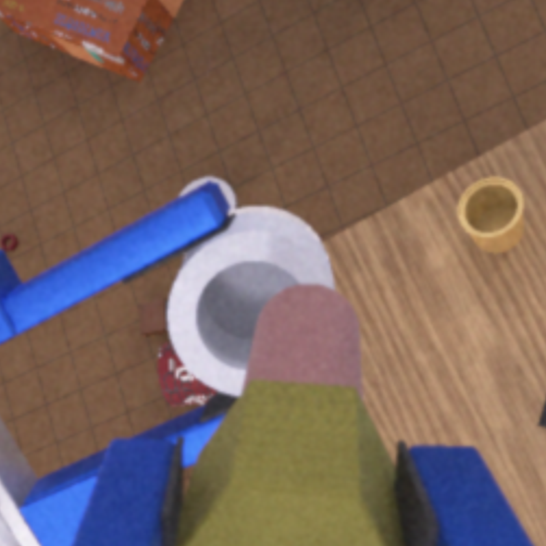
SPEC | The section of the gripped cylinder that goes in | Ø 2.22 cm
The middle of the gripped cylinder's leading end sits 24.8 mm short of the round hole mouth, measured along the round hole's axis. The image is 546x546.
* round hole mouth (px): (251, 316)
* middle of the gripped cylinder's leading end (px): (307, 332)
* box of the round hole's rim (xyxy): [195, 260, 309, 370]
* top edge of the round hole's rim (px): (255, 260)
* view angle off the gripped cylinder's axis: 18 deg
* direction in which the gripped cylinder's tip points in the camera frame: [0.22, -0.43, 0.87]
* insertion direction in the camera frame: [0.17, -0.38, 0.91]
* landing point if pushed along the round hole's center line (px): (304, 305)

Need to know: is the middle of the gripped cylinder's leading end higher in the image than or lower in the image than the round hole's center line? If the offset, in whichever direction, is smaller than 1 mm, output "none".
higher

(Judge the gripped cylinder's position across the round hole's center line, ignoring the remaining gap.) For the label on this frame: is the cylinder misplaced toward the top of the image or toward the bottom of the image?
Top

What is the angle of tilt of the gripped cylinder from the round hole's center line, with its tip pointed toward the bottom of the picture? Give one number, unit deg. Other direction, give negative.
-3

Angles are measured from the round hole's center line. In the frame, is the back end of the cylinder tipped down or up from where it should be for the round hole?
down

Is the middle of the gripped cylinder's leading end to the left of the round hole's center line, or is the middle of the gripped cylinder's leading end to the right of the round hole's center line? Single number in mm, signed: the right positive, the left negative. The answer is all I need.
+12.3

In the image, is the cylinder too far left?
No

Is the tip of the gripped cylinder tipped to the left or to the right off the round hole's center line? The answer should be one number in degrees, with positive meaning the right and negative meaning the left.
+3

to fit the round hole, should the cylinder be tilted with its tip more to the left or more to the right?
left
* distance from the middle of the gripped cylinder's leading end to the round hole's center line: 12.8 mm
